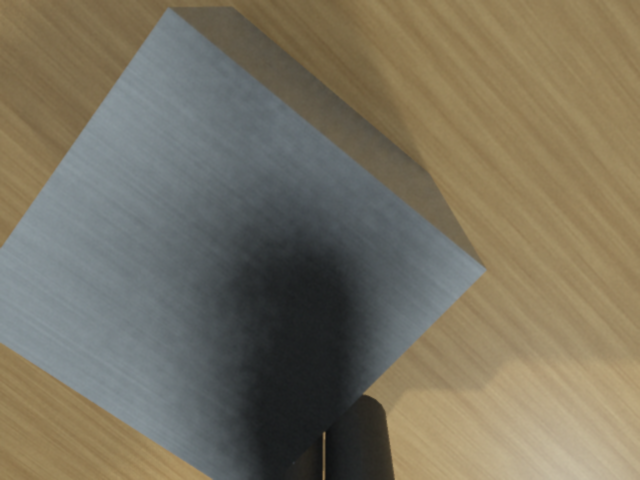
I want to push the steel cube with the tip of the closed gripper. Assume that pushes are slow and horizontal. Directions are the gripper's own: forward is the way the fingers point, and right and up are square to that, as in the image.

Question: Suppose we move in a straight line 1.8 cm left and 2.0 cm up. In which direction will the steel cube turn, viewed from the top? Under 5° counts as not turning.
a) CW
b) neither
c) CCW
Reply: a

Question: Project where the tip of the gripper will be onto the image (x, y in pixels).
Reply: (220, 345)

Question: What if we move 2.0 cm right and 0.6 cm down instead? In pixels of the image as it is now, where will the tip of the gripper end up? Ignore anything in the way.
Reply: (435, 471)
